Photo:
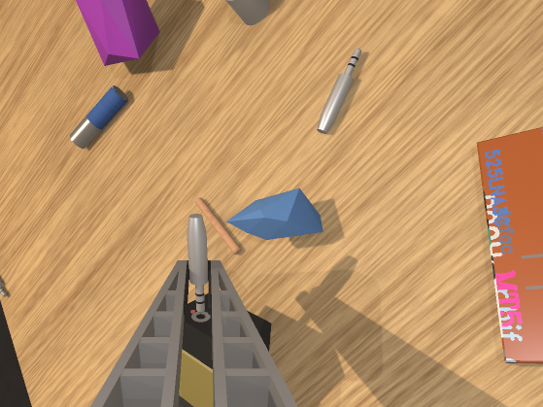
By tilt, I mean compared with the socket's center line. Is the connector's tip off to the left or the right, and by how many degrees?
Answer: The right, 2.4°
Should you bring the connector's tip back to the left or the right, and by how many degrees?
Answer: The left, 2.4°
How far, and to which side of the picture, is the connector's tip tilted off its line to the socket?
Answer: 2.4° to the right
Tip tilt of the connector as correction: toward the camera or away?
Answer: As correction, the tip should be tilted 1.6° away from the camera.
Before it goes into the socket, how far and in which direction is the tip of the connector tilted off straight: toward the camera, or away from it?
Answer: 1.6° toward the camera
